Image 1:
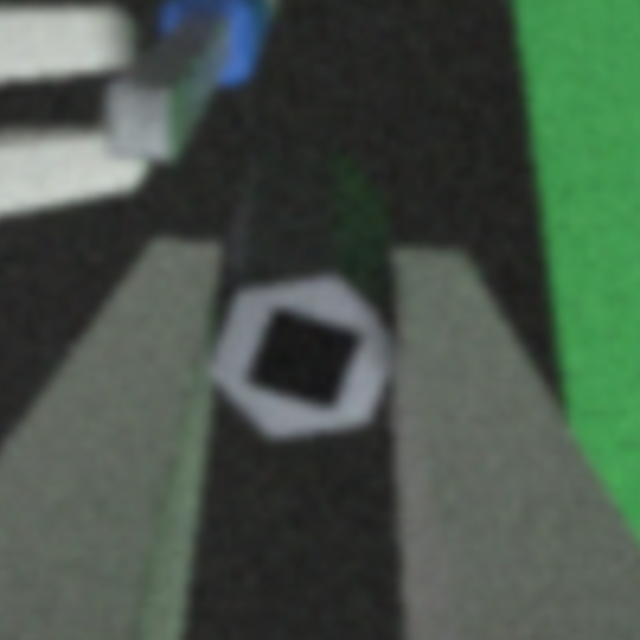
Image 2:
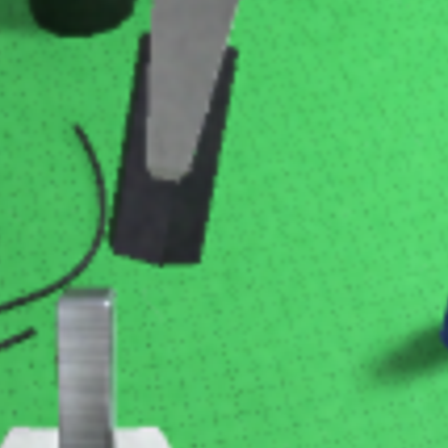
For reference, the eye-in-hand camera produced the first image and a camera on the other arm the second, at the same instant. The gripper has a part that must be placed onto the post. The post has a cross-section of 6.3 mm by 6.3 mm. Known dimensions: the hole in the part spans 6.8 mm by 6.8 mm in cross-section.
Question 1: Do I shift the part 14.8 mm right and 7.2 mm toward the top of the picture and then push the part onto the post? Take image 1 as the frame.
No. That move goes the wrong way. Swing the part's tail end 9 deg toward the top of the picture, pivoting on its leading end. Twist it 17 deg counterclockwise, as seen from its tail end. Shift the part 14.8 mm left and 7.2 mm toward the top of the picture. Then push it straight on.
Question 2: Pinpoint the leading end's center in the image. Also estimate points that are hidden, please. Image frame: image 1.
(309, 210)
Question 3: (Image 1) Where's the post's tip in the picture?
(140, 125)
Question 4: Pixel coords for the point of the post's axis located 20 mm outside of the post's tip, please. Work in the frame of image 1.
(106, 168)
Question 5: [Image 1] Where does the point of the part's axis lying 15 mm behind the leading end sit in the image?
(306, 281)
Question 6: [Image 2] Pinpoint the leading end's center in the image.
(152, 252)
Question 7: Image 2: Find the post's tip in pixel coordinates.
(86, 292)
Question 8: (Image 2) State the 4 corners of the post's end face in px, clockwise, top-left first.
(67, 285), (111, 287), (106, 300), (60, 298)
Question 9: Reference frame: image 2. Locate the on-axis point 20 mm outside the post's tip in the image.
(85, 123)
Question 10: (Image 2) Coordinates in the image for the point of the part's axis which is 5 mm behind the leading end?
(158, 215)
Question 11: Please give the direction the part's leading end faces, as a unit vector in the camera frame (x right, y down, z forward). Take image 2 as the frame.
[-0.15, 0.96, 0.23]
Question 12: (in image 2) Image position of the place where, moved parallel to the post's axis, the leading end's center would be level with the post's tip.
(152, 260)
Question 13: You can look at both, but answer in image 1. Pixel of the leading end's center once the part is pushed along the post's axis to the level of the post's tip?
(309, 207)
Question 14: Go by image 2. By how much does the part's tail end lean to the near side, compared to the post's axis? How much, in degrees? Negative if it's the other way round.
+1
